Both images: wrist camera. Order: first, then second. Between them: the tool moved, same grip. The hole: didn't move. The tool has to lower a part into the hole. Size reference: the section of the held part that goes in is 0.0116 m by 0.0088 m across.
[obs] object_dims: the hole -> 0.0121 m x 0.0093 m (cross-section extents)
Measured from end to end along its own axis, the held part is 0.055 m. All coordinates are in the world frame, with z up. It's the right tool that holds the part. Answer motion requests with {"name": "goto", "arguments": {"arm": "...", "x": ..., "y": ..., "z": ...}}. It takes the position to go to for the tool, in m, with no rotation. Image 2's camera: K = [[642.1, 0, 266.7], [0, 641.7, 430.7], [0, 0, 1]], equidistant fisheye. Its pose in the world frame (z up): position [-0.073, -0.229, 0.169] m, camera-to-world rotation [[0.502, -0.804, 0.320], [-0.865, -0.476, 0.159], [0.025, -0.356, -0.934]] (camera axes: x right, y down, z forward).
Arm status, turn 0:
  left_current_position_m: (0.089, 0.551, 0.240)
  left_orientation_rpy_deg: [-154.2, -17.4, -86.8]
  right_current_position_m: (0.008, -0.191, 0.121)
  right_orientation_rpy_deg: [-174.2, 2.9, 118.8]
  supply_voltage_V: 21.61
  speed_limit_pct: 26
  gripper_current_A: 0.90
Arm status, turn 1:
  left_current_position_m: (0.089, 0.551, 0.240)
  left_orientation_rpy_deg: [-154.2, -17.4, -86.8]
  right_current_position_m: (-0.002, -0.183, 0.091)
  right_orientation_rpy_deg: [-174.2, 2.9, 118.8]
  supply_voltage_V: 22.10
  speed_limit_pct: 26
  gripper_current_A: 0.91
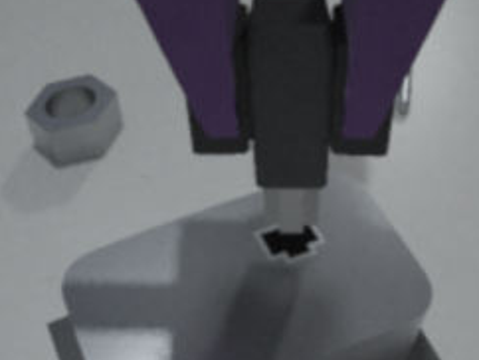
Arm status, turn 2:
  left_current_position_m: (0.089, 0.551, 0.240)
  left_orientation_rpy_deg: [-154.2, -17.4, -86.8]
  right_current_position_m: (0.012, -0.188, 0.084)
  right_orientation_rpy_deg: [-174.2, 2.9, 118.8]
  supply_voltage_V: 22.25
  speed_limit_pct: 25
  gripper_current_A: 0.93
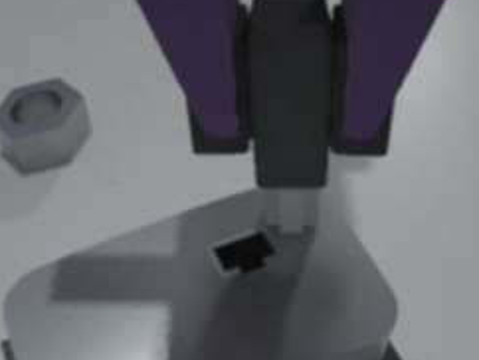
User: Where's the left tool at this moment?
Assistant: (0.089, 0.551, 0.240)

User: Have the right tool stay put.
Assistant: {"name": "goto", "arguments": {"arm": "right", "x": 0.012, "y": -0.188, "z": 0.084}}

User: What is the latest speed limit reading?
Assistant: 25%
